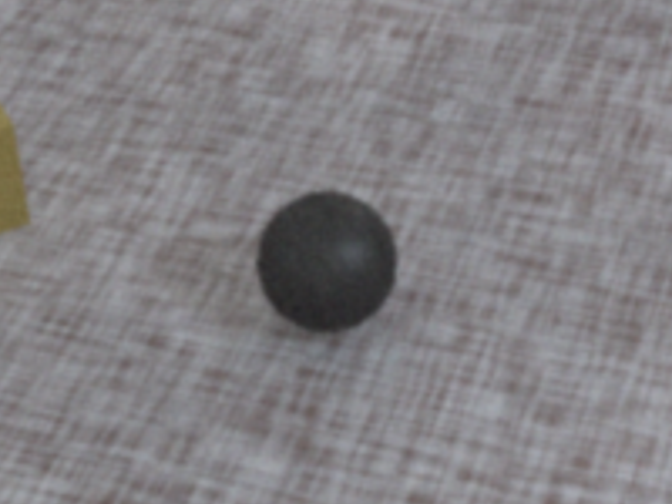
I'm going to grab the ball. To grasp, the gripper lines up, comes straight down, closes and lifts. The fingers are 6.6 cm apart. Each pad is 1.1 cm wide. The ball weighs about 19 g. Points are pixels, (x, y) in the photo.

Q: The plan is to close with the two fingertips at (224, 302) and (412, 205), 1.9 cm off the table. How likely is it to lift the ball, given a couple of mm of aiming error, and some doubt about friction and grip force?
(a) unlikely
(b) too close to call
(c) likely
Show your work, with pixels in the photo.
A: Way in: clear.
The fingers overlap it by 2.0 cm from their tips.
Width at the pads: 3.9 cm
Once gripped, the pads press on it head-on.
Weight: about 19 g
Center of mass: (327, 261), 0.5 cm horizontally from the middle of where it's gripped
The pads can hold that.
Answer: c
